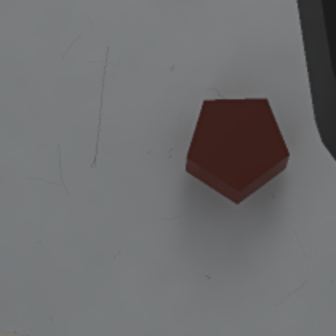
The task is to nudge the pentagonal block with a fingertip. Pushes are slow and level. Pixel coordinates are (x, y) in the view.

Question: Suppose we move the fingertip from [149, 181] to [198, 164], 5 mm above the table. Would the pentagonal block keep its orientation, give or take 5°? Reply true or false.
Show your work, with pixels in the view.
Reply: In the view, it goes mostly right.
The center of mass is at [236, 147]. Projected to the push's height, it's at [235, 151].
The push's line passes through the center of mass.
Pushing right, through the center of mass, slides it with almost no turn.
Answer: true
